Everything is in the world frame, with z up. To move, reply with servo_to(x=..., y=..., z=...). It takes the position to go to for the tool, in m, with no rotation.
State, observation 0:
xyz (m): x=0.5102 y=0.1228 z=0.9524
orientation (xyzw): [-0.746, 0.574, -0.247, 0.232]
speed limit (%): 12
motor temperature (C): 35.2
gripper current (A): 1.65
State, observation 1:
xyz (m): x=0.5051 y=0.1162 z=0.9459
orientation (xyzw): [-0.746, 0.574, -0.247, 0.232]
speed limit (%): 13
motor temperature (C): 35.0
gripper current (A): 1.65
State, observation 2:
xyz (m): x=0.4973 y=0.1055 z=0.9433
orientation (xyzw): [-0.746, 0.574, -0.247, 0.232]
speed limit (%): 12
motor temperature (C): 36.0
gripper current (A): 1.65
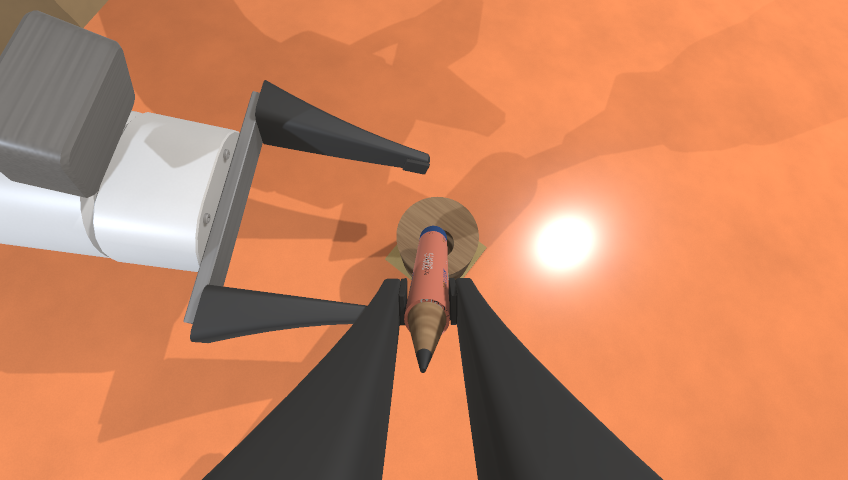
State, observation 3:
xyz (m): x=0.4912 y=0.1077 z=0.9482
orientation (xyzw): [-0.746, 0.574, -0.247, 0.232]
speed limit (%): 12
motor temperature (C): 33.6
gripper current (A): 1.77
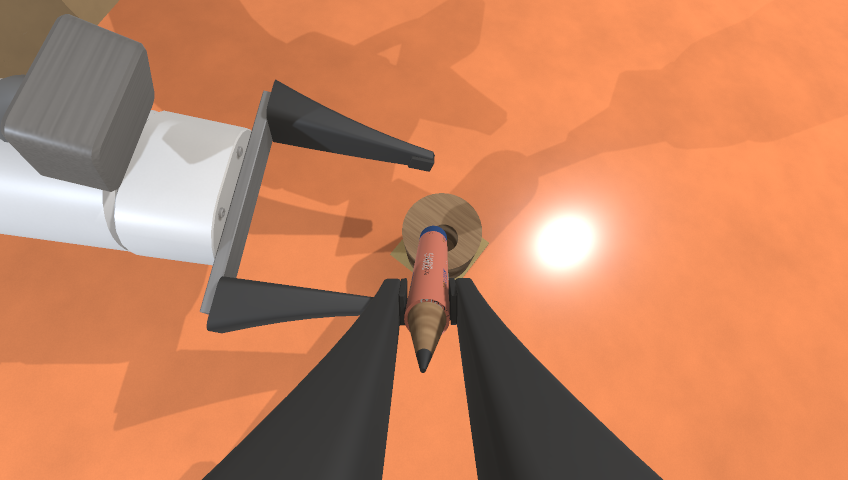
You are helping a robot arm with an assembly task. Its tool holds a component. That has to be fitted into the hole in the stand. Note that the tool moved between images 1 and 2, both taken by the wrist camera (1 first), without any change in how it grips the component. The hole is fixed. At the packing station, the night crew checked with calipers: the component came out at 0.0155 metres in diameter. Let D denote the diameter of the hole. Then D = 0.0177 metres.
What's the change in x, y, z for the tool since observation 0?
x=-0.0190 y=-0.0151 z=-0.0042
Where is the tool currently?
x=0.4912 y=0.1077 z=0.9482
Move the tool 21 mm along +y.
servo_to(x=0.4912, y=0.1287, z=0.9482)
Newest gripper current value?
1.77 A
